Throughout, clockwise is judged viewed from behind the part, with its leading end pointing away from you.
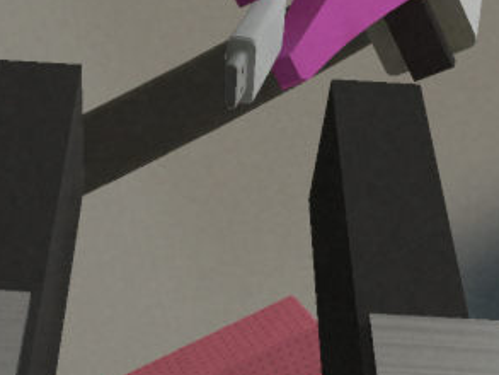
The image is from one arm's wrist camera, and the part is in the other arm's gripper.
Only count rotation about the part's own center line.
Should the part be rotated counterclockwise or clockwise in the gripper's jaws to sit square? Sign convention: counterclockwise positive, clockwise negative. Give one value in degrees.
-31
